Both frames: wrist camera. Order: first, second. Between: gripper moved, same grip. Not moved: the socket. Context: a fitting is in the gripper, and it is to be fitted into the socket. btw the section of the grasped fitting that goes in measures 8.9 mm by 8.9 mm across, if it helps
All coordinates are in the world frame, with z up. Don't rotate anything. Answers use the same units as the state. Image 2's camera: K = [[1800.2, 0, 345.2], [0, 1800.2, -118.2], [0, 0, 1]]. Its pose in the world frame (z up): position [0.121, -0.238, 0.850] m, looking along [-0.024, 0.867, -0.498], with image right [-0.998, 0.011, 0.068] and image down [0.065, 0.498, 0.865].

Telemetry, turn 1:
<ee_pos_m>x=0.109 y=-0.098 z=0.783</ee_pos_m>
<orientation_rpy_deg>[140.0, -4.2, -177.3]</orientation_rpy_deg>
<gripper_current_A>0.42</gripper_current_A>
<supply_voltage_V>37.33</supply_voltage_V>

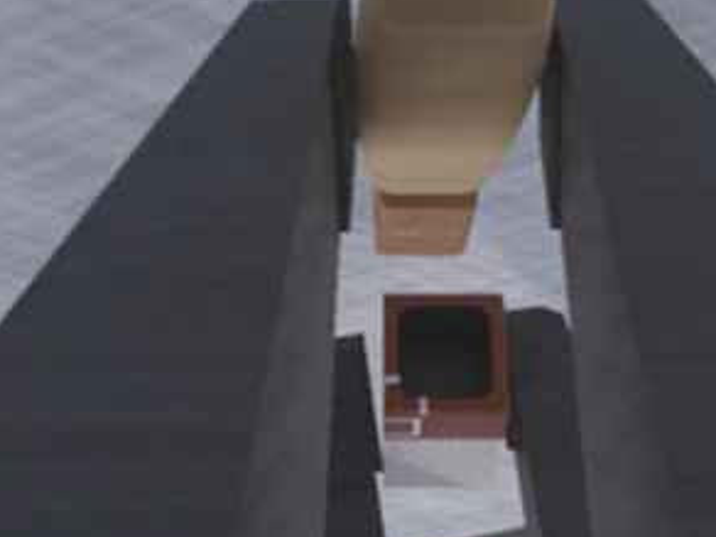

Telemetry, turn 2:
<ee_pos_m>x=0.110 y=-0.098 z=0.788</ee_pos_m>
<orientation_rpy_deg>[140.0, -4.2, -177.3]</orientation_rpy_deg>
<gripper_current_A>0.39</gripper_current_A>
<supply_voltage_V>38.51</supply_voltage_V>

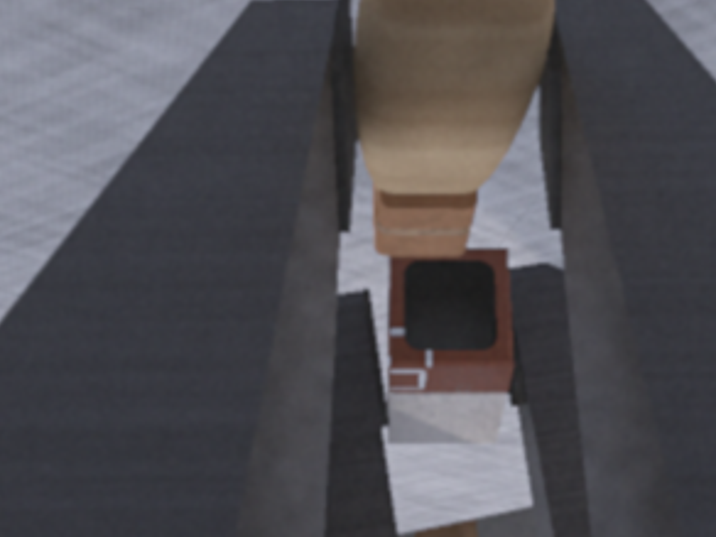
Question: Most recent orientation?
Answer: [140.0, -4.2, -177.3]
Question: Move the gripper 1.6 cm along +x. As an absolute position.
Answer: x=0.126 y=-0.098 z=0.788
